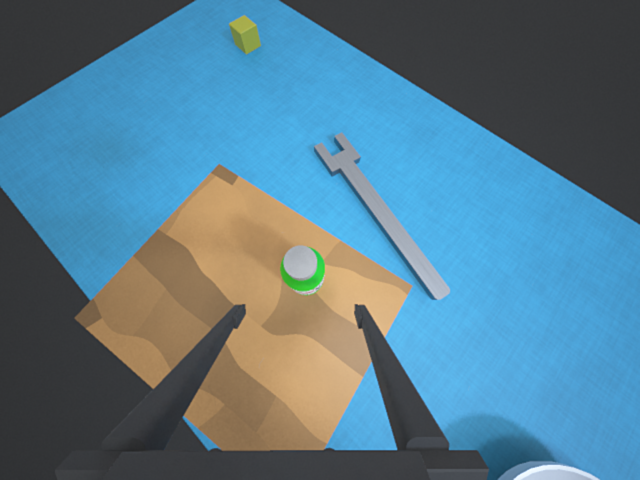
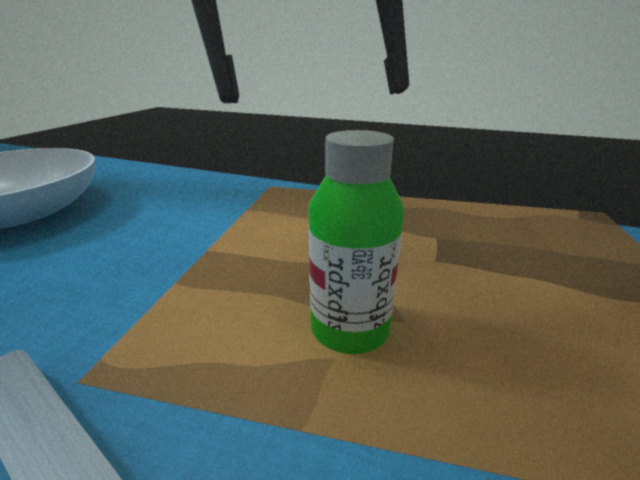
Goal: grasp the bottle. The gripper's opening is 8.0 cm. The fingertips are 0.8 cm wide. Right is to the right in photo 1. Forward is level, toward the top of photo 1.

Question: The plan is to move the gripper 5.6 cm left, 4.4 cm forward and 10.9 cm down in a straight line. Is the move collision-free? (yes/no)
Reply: no
